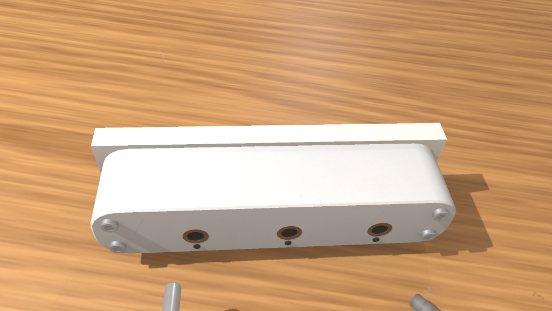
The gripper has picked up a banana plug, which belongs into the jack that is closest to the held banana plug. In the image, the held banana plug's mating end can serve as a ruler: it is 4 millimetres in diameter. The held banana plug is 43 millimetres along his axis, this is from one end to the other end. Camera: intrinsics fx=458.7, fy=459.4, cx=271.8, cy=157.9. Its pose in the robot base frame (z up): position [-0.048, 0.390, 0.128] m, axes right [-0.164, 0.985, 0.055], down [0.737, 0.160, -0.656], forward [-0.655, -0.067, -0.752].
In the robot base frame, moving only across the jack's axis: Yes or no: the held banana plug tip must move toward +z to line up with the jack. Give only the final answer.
No
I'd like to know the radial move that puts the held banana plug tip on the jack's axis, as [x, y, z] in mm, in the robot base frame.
[-1.1, 4.7, -2.4]
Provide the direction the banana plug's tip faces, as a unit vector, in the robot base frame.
[-0.95, -0.23, -0.20]
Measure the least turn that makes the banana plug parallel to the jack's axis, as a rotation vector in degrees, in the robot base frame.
[-3, 11, 1]
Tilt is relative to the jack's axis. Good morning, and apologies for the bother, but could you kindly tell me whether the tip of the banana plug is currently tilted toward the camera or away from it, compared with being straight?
Away
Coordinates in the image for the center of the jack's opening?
(195, 236)
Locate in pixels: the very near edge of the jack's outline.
(196, 231)
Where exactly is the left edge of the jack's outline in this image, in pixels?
(187, 236)
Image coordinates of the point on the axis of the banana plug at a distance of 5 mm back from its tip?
(171, 302)
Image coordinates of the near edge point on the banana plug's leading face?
(173, 282)
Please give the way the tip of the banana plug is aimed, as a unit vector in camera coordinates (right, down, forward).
[-0.08, -0.61, 0.79]
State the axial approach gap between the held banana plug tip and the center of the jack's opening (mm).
16 mm
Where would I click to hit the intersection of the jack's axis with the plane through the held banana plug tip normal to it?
(193, 289)
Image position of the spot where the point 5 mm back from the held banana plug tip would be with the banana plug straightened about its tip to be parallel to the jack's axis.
(172, 304)
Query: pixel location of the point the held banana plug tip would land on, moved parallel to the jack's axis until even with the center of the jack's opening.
(177, 232)
